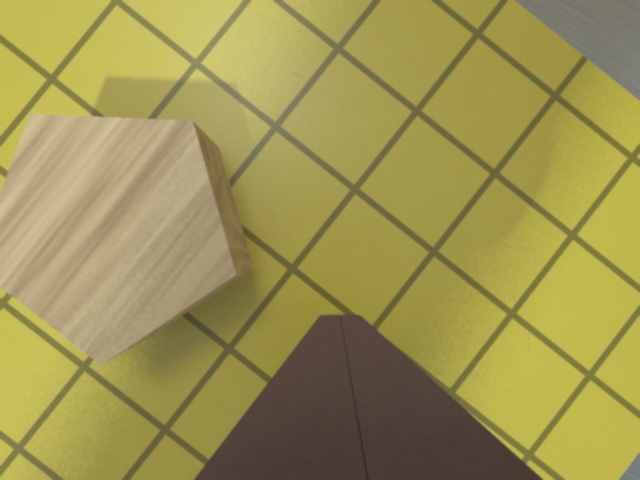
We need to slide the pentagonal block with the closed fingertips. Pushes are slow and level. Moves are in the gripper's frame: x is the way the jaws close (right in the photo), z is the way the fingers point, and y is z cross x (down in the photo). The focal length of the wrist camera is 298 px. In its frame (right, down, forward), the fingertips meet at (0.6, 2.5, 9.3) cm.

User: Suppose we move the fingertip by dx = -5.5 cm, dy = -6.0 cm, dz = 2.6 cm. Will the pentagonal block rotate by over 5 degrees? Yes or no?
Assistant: Yes

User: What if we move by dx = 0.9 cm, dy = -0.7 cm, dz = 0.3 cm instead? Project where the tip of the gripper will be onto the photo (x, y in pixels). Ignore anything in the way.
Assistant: (366, 293)
